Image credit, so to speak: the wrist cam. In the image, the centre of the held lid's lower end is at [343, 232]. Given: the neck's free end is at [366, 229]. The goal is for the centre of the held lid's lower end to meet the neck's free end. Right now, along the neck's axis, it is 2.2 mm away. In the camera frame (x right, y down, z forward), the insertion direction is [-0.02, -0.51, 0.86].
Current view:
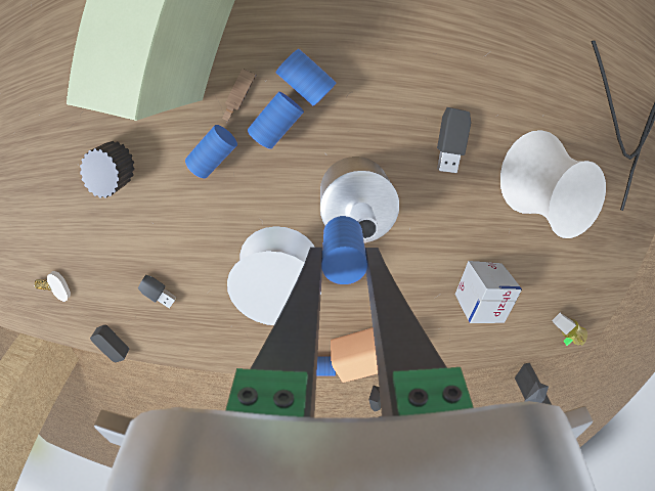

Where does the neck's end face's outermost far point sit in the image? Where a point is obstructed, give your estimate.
[368, 239]
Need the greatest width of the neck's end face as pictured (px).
25 px
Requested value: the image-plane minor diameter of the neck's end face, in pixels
22 px
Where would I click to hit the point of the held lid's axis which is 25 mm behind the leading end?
[344, 263]
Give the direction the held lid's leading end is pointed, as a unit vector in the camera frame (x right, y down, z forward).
[0.02, -0.51, 0.86]
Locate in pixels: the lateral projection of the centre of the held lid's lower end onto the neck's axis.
[366, 231]
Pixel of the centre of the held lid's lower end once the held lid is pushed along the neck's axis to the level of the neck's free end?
[342, 230]
